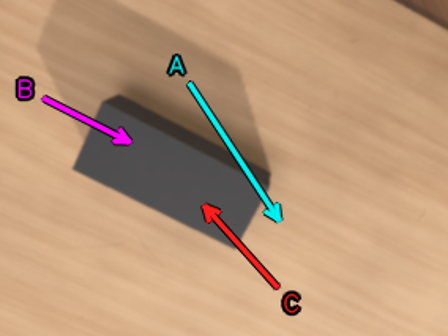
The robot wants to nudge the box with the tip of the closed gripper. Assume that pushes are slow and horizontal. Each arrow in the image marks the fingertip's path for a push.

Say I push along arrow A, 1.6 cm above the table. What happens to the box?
It slides, and turns clockwise by about 20° (seen from above).
